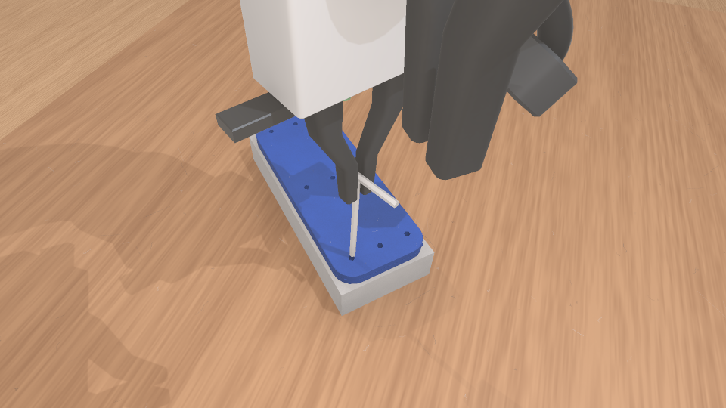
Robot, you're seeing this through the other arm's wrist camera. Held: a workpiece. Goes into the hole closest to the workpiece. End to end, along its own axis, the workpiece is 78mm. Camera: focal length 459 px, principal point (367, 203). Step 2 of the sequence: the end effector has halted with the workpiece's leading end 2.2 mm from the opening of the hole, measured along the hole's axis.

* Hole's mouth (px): (351, 258)
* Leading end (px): (352, 254)
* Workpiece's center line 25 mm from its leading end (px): (353, 232)
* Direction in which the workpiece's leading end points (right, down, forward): [-0.06, 0.62, 0.78]
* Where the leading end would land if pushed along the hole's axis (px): (352, 256)
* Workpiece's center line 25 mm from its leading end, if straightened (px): (352, 230)
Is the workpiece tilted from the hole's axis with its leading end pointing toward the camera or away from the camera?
Away
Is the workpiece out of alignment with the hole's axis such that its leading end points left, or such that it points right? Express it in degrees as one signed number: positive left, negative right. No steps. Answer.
+1
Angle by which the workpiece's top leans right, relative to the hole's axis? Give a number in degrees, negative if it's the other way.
+1
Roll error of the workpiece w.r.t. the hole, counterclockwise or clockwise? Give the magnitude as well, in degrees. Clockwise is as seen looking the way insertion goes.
Can't tell exactly from this view: somewhere between 17° clockwise and 29° counterclockwise. I'd look again from closer, or from another side.
